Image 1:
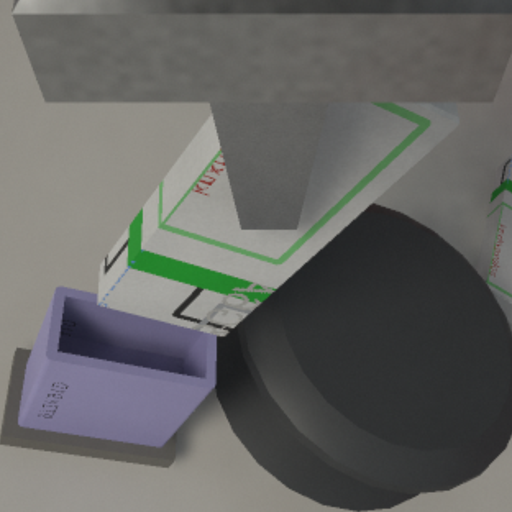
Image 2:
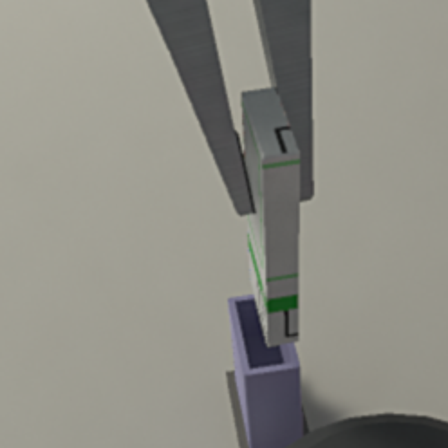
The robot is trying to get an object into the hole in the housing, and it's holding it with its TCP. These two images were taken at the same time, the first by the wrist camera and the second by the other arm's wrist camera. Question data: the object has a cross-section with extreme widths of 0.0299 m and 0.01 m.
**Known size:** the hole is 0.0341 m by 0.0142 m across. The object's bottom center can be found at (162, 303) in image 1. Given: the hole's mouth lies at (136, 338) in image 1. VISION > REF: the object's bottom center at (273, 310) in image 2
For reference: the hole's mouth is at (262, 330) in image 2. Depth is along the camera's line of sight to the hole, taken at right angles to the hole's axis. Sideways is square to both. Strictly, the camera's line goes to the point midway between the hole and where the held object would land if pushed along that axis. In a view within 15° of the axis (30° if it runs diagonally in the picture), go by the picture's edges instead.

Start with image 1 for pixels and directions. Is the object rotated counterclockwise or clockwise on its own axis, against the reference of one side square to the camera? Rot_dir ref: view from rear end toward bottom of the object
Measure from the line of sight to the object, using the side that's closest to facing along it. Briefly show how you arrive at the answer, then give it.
Across its bottom, its midline runs from (100, 286) to (219, 318)
Square to the camera, that would run from (113, 258) to (210, 346)
So it's rolled about 34° counterclockwise
Answer: Counterclockwise

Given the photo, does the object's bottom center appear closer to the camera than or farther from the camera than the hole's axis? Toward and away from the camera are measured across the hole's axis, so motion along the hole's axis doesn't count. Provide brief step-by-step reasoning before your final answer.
Image 1: bottom at (162, 303), hole at (136, 338)
Image 2: bottom at (273, 310), hole at (262, 330)
Let g be the gap along the axis, d the offset away from image 1's camera, and s the offset to the right in image 1
s ≈ 0.8 mm
In image 1 it looks 9.5 mm out along the axis: 0.52 g + 0.85 d = 9.5
In image 2 it looks 6.4 mm out along the axis: 0.73 g - 0.19 d - 0.65 s = 6.4
Solving: g = 10.7 mm, d = 4.6 mm
Answer: Farther

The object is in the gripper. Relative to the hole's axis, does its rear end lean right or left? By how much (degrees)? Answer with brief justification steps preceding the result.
Bottom at (162, 303)
50 mm back along its center line: (282, 171)
If it were straight, that would be at (248, 161)
The difference has a component of 34.3 px right
At about 5.81 px/mm, that's 34.3 / 5.81 = 5.9 mm
Its rear end leans asin(5.9 / 50) = 7° that way, so its bottom points left
Answer: 7° right

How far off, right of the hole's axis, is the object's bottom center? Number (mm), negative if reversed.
0.8
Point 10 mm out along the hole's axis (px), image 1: (149, 317)
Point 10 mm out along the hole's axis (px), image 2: (260, 308)
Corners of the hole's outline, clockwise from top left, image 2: (234, 301), (274, 295), (292, 362), (249, 369)
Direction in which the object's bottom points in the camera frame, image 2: [0.04, 0.69, 0.73]
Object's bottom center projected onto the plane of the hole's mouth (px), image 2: (275, 334)
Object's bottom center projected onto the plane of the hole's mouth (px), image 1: (148, 325)
